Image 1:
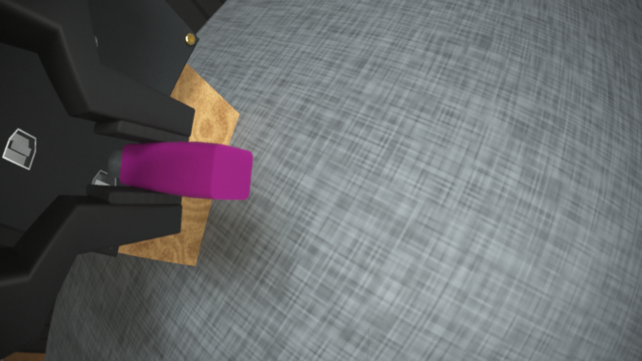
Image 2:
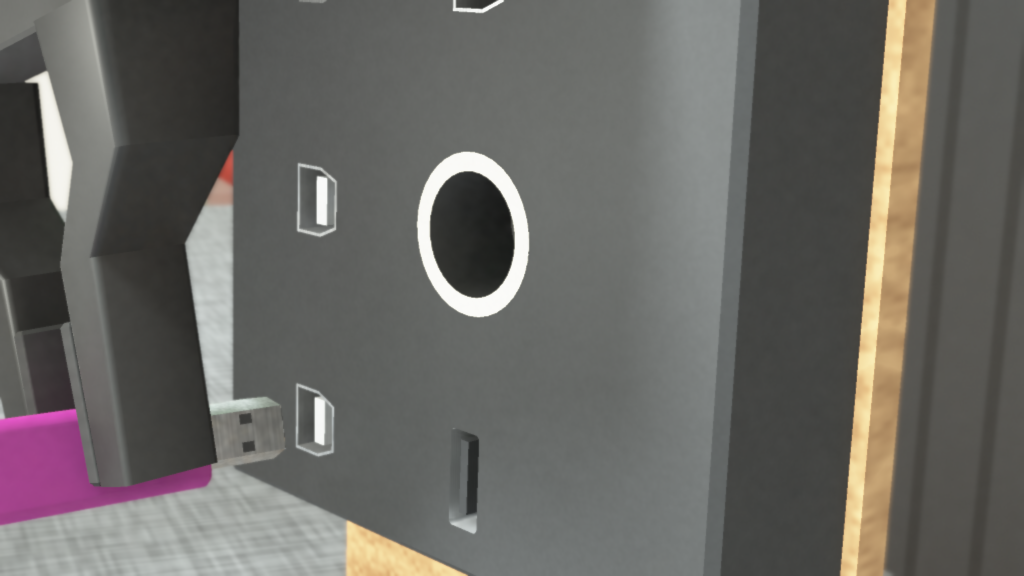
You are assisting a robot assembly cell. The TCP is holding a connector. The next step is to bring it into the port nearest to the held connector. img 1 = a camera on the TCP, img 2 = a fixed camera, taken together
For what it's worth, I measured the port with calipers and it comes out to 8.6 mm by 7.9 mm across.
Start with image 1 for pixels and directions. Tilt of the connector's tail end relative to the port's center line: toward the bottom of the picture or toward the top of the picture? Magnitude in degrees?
0.5° up
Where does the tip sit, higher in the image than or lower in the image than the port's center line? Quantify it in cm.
0.73 cm higher
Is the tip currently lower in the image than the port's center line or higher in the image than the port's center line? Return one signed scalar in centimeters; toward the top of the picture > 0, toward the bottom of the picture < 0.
0.73
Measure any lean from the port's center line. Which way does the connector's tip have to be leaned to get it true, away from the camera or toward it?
Toward
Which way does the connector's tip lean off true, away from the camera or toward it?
Away
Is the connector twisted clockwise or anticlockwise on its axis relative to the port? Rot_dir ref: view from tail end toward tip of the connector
Anticlockwise
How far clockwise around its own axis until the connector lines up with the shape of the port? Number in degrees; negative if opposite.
15.7
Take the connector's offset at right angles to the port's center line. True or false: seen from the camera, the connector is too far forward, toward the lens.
True
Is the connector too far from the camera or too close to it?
Too close to the camera, by 1.9 mm.
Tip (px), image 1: (119, 164)
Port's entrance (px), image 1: (104, 186)
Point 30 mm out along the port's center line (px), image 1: (153, 198)
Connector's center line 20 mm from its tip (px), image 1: (155, 167)
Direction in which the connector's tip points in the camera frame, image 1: [-0.91, -0.08, 0.40]
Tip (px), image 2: (268, 427)
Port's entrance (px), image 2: (314, 422)
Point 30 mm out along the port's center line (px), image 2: (120, 464)
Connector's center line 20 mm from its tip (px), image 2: (130, 450)
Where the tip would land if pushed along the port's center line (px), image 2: (345, 411)
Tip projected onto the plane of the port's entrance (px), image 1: (103, 162)
